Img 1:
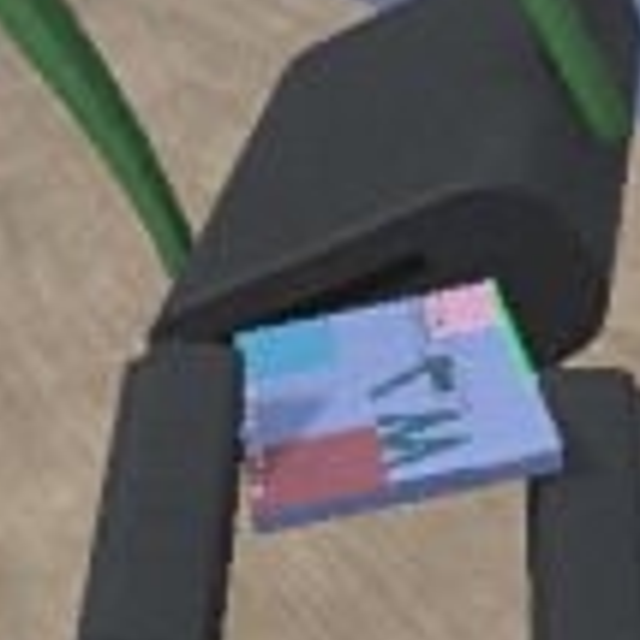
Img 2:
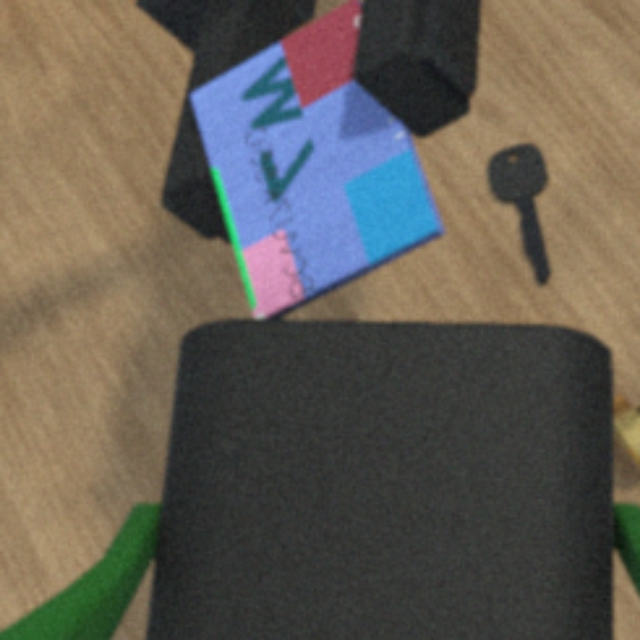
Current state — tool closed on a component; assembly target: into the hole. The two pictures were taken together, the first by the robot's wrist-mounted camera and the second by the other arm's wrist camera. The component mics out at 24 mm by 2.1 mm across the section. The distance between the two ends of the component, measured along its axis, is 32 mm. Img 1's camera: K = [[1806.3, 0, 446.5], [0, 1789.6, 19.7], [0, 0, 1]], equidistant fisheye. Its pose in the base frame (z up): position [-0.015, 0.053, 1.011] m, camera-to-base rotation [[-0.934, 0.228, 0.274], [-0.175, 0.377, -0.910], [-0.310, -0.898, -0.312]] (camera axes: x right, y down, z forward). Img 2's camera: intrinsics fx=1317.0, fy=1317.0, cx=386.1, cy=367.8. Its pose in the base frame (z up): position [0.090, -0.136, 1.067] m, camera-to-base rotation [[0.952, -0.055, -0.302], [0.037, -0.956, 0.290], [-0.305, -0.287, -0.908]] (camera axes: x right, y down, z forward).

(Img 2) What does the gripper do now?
Swing the component's rear end 20° to the right and 2° toward the viewer, pivoting on its leading end. Roll it 22° anticlockwise, as seen from its rear end. Shift the component 7.3 mm to the right. Then push it straight in.
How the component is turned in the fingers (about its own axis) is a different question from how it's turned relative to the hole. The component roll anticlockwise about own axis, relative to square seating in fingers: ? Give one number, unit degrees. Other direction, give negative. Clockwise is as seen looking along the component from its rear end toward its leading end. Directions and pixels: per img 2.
14
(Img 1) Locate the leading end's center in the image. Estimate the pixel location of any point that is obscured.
[366, 317]
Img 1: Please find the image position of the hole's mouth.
[321, 307]
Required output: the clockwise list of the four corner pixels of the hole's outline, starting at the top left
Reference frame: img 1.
[211, 338], [421, 249], [437, 273], [228, 360]
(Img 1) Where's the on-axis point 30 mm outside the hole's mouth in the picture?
[244, 507]
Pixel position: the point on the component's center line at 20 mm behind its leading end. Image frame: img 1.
[391, 419]
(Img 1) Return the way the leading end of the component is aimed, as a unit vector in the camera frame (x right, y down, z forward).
[-0.14, -0.26, 0.95]
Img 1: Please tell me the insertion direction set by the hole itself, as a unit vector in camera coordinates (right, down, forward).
[0.16, -0.43, 0.89]
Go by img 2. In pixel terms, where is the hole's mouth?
[411, 340]
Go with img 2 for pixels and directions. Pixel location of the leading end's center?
[348, 279]
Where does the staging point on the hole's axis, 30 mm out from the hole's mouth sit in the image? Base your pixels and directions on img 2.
[423, 103]
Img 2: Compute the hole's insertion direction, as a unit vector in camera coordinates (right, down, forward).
[-0.06, 0.94, -0.34]
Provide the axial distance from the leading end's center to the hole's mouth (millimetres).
7.0
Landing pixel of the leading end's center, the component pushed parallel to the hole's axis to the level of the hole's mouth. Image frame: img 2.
[344, 337]
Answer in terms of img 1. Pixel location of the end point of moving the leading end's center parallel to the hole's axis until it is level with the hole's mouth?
[380, 276]
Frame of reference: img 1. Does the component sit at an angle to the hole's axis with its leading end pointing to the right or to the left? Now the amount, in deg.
13° left
